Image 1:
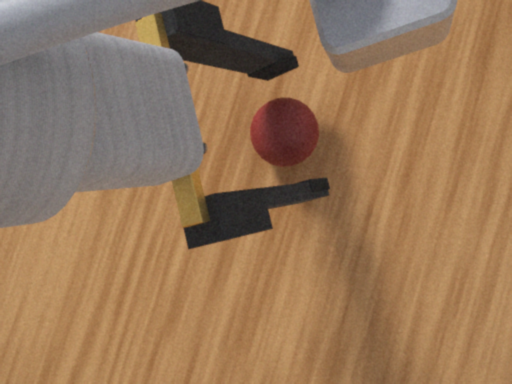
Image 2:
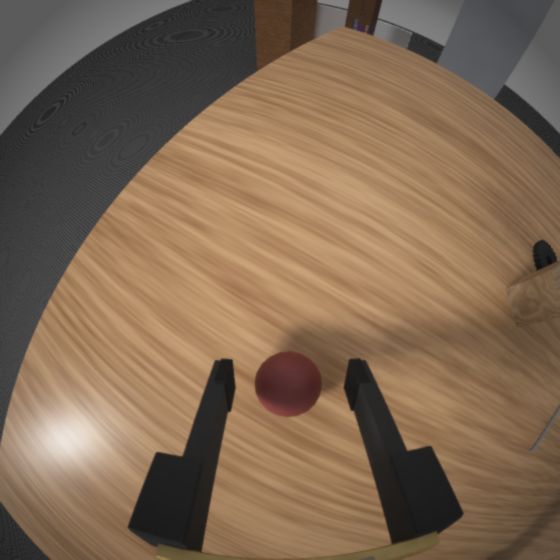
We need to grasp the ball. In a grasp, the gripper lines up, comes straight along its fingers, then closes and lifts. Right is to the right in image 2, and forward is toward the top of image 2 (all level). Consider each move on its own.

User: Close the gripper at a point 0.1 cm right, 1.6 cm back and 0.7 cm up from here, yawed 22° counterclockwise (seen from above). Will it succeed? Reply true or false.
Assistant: false

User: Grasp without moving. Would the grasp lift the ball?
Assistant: Yes.

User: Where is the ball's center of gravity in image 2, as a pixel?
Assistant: (288, 384)

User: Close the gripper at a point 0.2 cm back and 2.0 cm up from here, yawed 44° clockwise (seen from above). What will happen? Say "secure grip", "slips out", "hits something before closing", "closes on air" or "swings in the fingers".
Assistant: closes on air

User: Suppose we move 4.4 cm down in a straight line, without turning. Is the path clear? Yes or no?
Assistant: No

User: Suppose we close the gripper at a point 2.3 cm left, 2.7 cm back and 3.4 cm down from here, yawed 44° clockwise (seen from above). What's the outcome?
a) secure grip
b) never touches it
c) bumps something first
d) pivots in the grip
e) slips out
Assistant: c

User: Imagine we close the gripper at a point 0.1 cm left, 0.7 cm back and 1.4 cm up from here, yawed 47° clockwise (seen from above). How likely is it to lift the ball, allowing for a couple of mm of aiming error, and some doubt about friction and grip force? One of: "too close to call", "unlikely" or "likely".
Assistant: unlikely

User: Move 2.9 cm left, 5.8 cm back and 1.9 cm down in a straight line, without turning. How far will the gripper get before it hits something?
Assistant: All the way

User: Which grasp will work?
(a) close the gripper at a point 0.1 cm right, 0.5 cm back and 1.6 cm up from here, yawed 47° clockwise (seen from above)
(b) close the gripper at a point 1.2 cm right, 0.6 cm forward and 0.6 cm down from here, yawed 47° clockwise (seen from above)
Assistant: (b)

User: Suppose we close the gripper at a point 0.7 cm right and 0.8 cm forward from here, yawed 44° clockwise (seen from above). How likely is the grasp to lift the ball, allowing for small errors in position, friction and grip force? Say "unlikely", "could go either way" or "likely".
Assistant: could go either way

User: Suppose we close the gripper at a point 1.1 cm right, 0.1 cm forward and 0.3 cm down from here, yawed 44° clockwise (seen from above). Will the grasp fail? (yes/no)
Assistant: no

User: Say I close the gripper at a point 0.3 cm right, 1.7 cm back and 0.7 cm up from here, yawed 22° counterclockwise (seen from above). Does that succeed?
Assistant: No

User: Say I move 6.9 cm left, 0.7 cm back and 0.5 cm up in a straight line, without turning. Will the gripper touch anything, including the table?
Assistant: Yes
